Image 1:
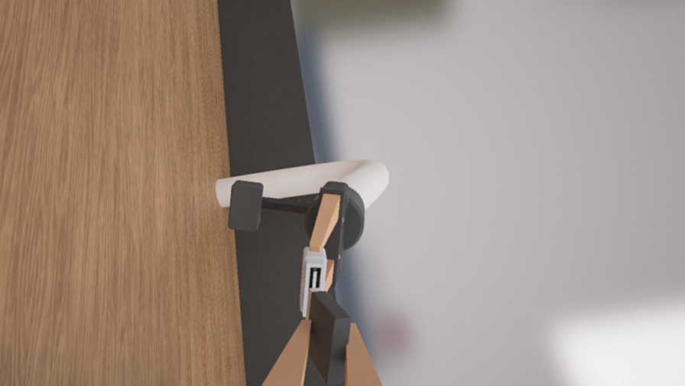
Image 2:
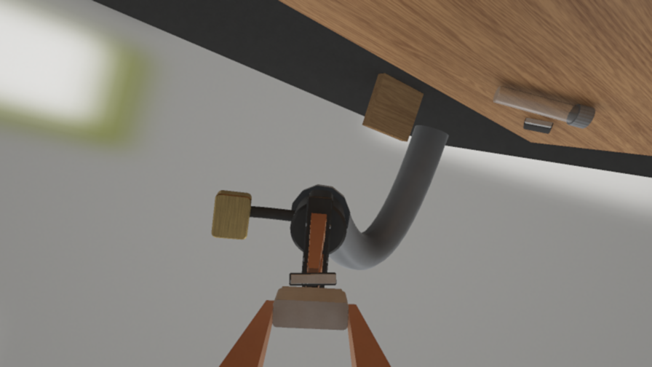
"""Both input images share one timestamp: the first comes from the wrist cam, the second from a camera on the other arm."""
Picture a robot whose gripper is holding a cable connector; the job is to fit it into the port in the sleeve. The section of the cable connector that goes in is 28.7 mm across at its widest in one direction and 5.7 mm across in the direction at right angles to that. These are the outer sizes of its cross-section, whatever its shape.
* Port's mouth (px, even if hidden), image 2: (311, 296)
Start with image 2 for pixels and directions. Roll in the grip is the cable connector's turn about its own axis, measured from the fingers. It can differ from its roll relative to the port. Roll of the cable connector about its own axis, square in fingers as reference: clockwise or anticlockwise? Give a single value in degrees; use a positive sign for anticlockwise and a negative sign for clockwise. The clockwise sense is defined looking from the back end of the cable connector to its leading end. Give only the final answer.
-3
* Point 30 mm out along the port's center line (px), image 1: (316, 318)
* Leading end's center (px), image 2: (313, 278)
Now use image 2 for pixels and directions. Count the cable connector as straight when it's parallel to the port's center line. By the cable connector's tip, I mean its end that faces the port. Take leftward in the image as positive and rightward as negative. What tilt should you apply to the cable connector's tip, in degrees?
4°
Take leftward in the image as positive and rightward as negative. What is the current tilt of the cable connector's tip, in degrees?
-4°
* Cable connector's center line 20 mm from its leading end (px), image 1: (325, 333)
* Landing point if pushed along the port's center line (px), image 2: (313, 292)
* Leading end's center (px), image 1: (311, 314)
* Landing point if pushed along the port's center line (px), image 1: (309, 291)
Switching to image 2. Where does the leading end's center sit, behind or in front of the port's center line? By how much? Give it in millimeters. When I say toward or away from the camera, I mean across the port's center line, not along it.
In front, 2.3 mm
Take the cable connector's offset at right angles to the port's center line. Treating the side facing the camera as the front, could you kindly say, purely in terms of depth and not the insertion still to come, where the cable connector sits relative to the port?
In front of it
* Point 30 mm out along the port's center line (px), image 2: (312, 280)
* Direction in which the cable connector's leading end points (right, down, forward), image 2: [0.11, -0.28, -0.95]
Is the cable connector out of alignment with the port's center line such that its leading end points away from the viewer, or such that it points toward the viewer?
Toward
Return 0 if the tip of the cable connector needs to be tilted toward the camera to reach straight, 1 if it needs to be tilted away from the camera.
1
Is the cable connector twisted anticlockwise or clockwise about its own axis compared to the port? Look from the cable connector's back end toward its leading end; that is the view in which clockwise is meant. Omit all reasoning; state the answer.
Clockwise
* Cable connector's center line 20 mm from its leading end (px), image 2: (311, 279)
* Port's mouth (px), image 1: (313, 290)
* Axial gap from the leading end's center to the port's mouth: 25.1 mm
